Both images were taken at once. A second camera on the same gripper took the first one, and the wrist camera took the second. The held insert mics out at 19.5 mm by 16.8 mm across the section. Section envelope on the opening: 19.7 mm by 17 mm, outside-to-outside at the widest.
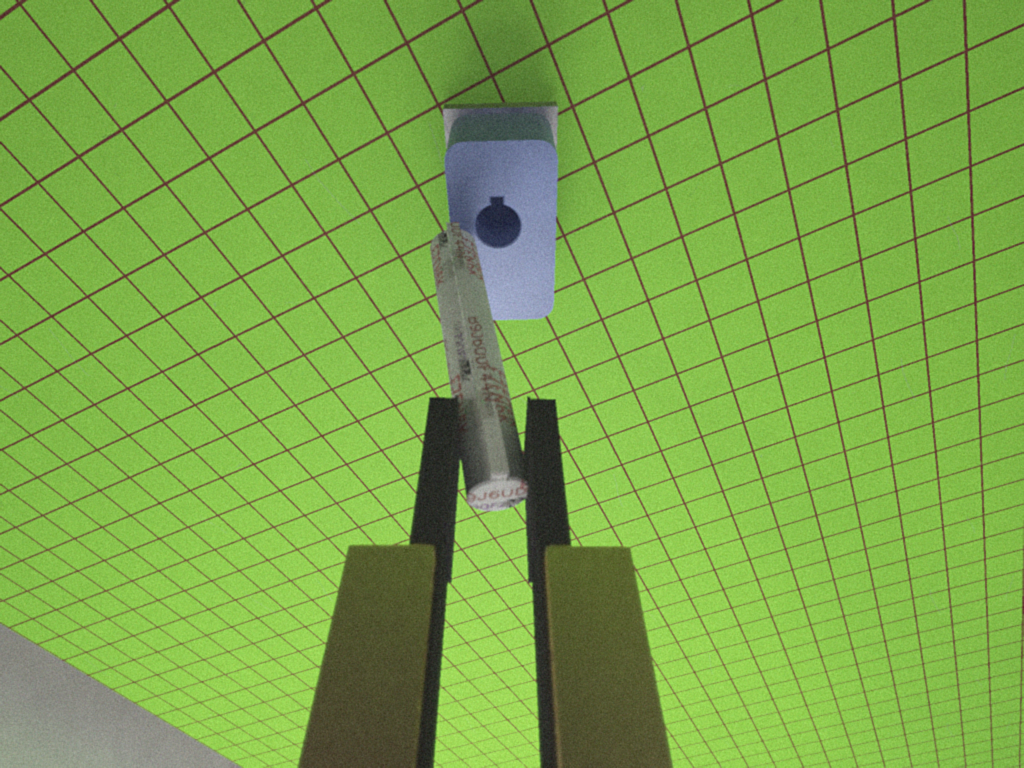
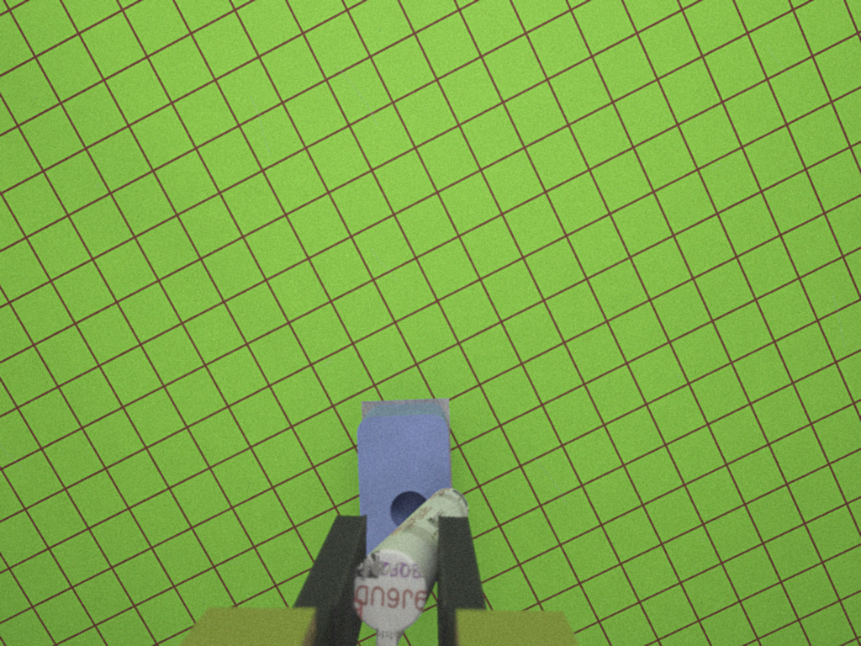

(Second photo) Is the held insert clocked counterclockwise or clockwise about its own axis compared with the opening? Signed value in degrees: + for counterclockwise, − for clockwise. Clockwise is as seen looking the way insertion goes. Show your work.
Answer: Across its leading end, its midline runs from (430, 507) to (467, 510)
Matched to the opening, that would run from (430, 508) to (467, 508)
So it's rolled about 3° clockwise
Answer: -3
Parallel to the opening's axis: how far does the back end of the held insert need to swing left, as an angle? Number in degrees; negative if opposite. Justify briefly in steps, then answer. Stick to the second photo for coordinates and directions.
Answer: Leading end at (448, 508)
50 mm back along its center line: (428, 536)
If it were straight, that would be at (454, 567)
The difference has a component of 26.3 px left
At about 3.17 px/mm, that's 26.3 / 3.17 = 8.3 mm
Its back end leans asin(8.3 / 50) = 10° that way, so its leading end points right
Answer: -10
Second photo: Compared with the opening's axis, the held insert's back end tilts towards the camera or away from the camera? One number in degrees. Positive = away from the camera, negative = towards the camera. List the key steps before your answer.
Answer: Leading end at (448, 508)
50 mm back along its center line: (428, 536)
If it were straight, that would be at (454, 567)
The difference has a component of 29.4 px towards the camera
At about 3.17 px/mm, that's 29.4 / 3.17 = 9.3 mm
Its back end leans asin(9.3 / 50) = 11° that way, so its leading end points away from the camera
Answer: -11
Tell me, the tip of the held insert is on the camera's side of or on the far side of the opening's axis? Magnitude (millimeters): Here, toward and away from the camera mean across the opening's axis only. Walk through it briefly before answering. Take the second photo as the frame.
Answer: The second photo: leading end at (448, 508), opening at (410, 511)
The first photo: leading end at (453, 247), opening at (497, 226)
Let g be the gap along the axis, d the offset away from the second photo's camera, and s the offset to the right in the second photo
s ≈ 16.3 mm
In the second photo it looks -2.6 mm out along the axis: 0.35 g + 0.93 d - 0.09 s = -2.6
In the first photo it looks 7.5 mm out along the axis: 0.42 g - 0.91 d = 7.5
Solving: g = 8.4 mm, d = -4.4 mm
Answer: Camera's side, 4.4 mm
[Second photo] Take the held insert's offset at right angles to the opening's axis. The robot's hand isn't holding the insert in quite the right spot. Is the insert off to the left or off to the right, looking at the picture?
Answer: It's off to the right.
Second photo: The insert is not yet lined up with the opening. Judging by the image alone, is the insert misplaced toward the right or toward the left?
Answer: Toward the right
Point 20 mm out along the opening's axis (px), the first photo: (497, 251)
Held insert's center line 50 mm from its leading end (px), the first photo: (471, 346)
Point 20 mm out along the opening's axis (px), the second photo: (408, 531)
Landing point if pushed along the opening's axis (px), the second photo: (447, 501)
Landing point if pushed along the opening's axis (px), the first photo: (454, 236)
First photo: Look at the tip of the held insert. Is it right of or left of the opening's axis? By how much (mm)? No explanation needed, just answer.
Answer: Left, 15.8 mm
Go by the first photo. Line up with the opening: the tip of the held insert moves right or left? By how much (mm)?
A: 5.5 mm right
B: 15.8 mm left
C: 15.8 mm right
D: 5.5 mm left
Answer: C
